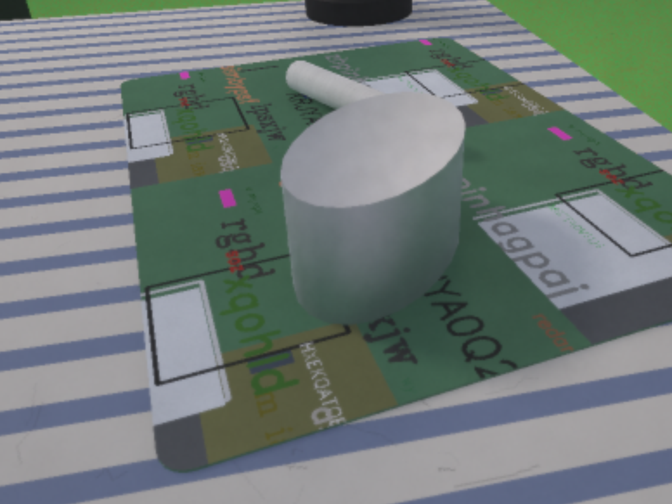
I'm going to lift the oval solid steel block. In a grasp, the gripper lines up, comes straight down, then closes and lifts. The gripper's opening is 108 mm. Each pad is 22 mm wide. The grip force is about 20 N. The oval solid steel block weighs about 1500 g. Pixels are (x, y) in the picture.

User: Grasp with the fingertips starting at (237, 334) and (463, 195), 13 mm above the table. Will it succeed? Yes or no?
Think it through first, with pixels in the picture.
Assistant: Way in: a finger hits the oval solid steel block at (446, 113).
Answer: No
